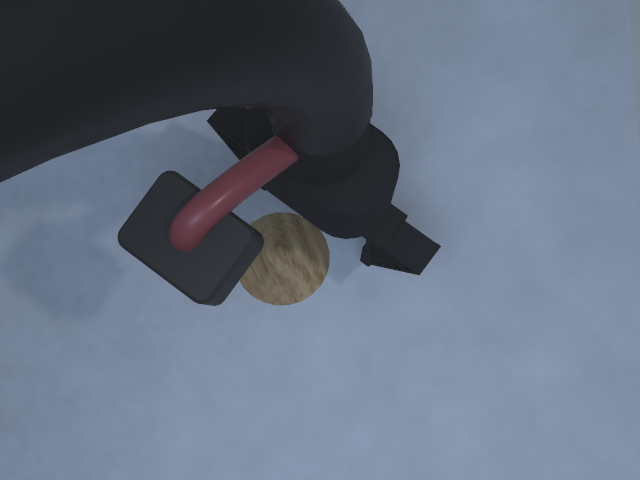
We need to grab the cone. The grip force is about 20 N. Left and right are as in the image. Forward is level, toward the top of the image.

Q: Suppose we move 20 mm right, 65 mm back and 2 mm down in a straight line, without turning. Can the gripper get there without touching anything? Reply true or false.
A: false
